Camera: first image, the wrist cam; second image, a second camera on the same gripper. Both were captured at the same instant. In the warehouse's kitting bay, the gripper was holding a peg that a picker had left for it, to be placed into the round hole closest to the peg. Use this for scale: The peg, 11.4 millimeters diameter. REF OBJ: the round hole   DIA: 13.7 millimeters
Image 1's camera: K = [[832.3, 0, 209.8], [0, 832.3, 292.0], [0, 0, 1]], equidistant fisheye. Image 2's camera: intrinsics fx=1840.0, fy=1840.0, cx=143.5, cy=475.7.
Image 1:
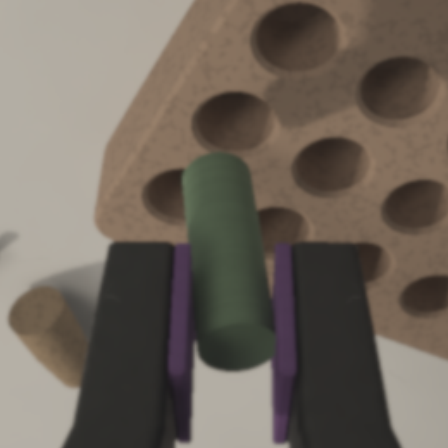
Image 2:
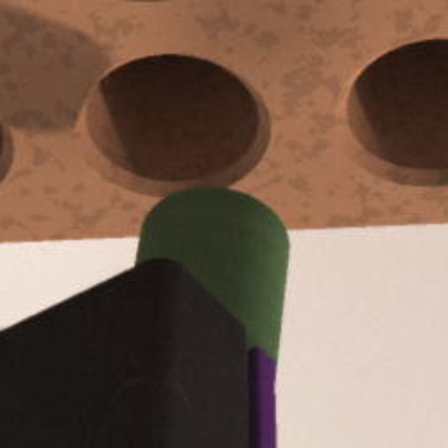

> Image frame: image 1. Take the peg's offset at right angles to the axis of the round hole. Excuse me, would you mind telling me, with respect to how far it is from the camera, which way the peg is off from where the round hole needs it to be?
Too far from the camera
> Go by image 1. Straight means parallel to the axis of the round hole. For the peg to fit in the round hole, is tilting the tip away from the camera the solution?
No
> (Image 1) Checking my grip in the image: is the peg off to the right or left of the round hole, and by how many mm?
Left, 3.1 mm
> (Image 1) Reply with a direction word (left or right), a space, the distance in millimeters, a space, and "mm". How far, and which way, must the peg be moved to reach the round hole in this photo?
right 3.1 mm
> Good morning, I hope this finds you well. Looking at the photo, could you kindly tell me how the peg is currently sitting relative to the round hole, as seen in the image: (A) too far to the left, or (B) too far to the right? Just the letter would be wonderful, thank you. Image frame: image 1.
A
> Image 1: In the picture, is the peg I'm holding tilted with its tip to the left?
Yes
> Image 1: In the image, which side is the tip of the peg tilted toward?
Left
